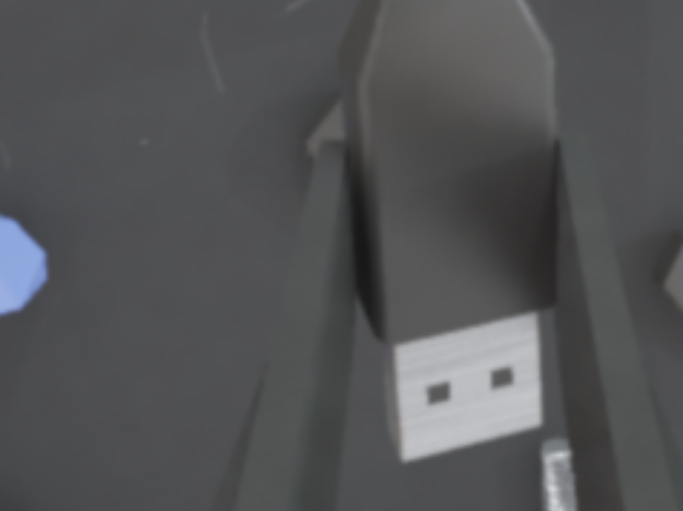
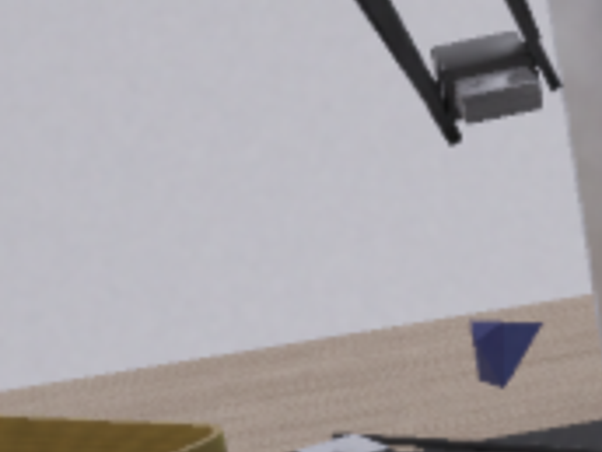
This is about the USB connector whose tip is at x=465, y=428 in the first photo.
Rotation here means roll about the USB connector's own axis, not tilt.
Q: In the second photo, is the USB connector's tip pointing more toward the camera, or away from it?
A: Toward

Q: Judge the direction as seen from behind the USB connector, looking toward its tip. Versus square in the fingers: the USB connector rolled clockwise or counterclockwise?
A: Counterclockwise

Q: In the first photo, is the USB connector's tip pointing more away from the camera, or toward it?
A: Away
